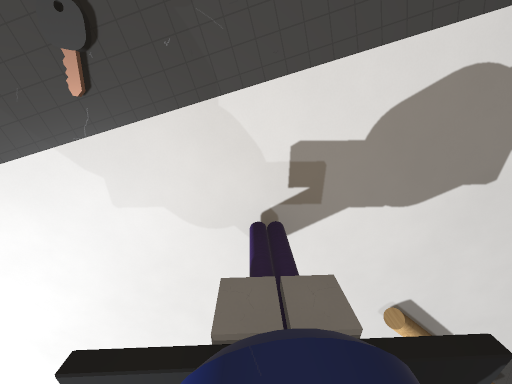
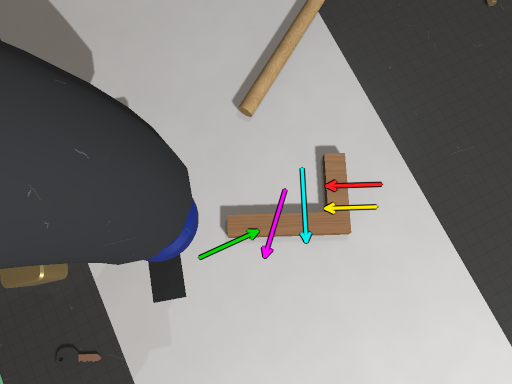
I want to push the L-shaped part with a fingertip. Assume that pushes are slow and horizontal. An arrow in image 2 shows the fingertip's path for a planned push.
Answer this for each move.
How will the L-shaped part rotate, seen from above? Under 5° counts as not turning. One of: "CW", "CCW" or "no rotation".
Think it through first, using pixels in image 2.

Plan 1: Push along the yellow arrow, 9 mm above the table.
Center of mass: [304, 210]
Path: [375, 206] to [325, 208]
Looking along the push, its line passes 1 mm right of the center of mass.
That leaves almost no lever to turn it.
Answer: no rotation
